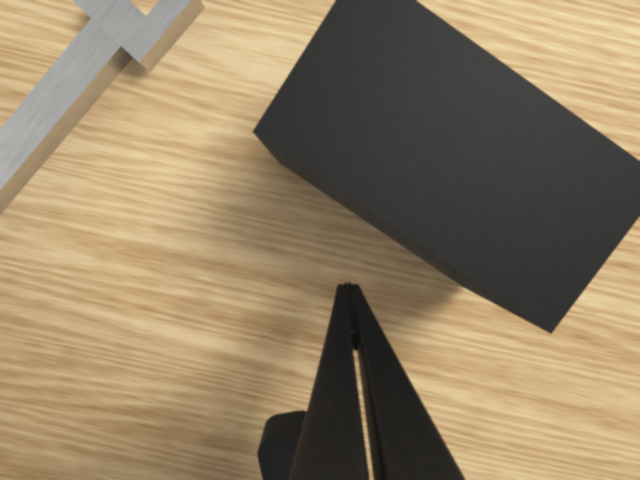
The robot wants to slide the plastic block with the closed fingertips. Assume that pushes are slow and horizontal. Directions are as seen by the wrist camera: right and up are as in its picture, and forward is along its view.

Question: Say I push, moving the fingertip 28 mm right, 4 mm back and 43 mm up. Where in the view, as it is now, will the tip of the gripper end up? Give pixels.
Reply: (420, 180)

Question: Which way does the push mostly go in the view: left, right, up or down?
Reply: up

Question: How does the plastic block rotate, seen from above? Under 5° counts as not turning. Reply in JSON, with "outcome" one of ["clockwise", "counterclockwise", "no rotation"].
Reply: {"outcome": "no rotation"}
